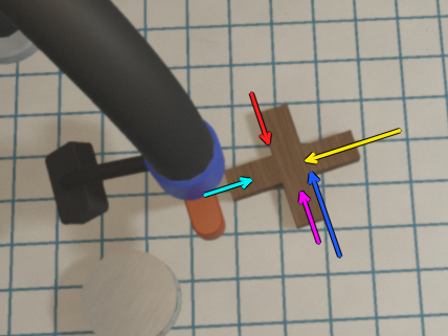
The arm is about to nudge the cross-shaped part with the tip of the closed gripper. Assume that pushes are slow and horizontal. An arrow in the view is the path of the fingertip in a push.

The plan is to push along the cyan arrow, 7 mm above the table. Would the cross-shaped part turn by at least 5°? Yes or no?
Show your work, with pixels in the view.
The push goes from (205, 194) to (250, 180).
In the view, it goes mostly right.
The center of mass is at (292, 166).
The push's line passes through the center of mass.
Pushing right, through the center of mass, slides it with almost no turn.
Answer: No
